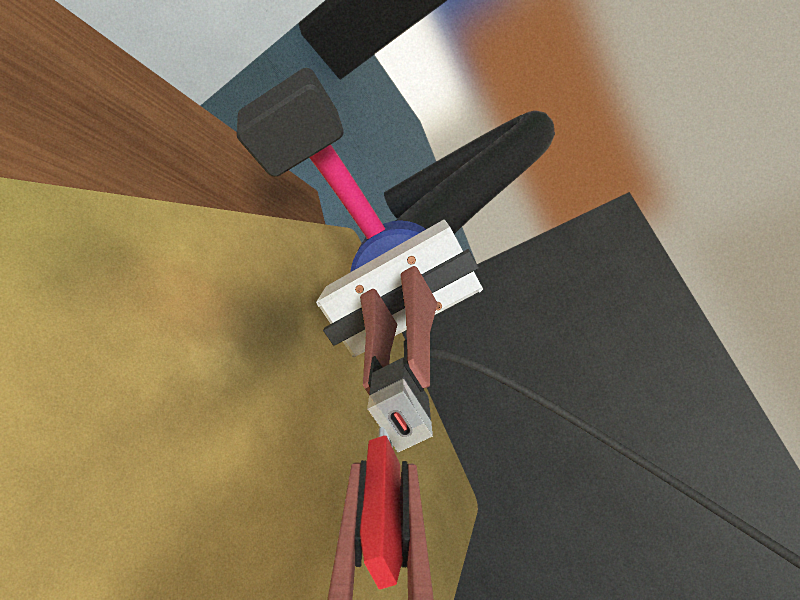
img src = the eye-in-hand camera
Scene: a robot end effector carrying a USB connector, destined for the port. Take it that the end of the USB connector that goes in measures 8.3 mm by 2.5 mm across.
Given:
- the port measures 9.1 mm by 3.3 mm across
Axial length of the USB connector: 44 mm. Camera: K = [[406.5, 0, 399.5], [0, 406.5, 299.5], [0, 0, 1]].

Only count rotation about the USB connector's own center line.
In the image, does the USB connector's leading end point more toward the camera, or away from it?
away
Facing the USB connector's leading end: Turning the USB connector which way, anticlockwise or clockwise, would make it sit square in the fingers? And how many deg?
anticlockwise, 23°
